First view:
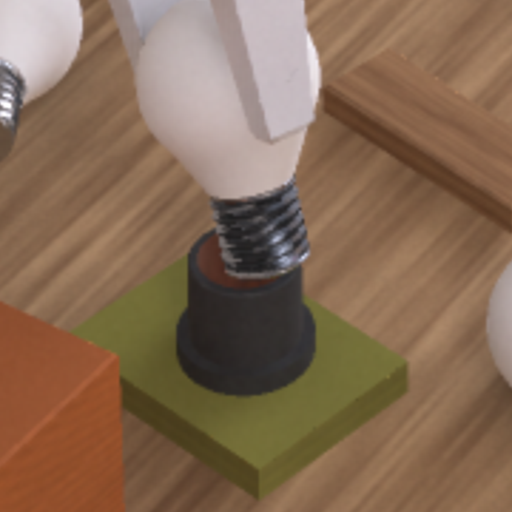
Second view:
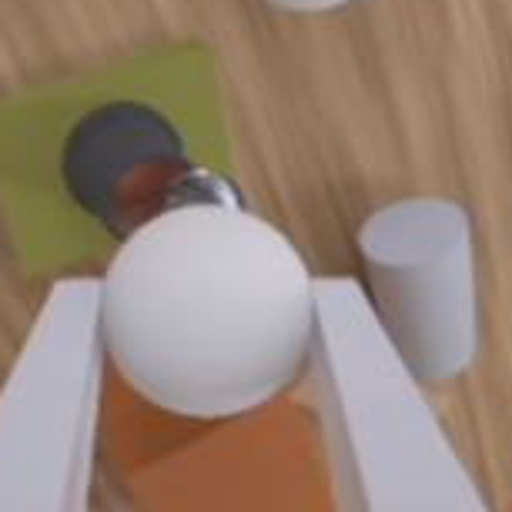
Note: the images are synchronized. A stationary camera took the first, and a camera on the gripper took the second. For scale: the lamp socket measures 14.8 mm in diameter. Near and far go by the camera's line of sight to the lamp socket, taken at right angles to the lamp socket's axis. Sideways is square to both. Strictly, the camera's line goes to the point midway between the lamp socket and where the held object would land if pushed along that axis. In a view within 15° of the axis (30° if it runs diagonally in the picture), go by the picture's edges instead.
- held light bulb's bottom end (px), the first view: [268, 261]
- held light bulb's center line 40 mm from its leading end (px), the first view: [215, 23]
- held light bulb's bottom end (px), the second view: [203, 206]
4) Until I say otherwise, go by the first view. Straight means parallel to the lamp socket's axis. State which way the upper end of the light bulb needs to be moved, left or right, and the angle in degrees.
Right, 10.8 degrees
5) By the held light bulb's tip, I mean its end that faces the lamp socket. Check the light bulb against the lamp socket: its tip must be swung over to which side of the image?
Left
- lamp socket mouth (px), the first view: [244, 257]
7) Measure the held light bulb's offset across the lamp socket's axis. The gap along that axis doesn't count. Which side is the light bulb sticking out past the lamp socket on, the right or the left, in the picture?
right
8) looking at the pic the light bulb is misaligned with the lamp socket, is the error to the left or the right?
to the right
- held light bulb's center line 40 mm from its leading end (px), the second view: [208, 350]
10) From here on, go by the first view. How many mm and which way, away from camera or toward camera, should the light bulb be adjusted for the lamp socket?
6.2 mm away from the camera.
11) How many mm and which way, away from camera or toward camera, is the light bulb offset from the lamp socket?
6.2 mm toward the camera.
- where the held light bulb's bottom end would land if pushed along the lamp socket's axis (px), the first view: [268, 282]
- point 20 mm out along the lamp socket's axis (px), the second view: [196, 258]
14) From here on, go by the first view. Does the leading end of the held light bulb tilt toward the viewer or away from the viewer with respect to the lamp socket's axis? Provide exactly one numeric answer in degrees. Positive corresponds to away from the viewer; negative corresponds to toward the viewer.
-17.5
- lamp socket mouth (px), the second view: [152, 201]
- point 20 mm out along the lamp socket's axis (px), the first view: [243, 157]
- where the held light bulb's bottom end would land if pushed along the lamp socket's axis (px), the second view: [193, 196]
